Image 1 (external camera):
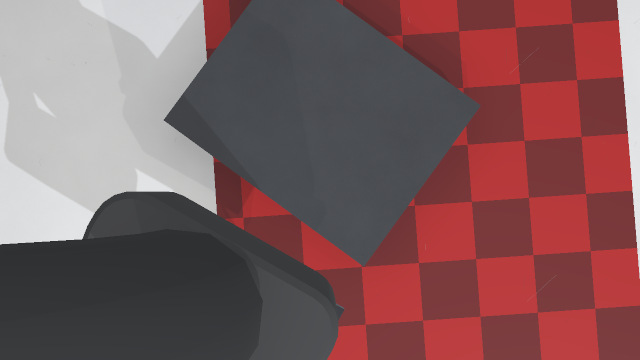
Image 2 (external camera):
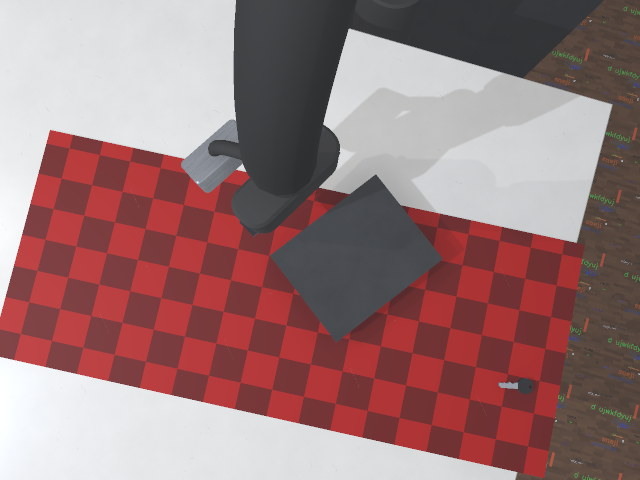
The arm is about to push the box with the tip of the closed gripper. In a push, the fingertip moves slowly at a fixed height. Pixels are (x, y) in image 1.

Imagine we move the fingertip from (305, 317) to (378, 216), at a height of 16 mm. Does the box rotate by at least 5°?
Yes.
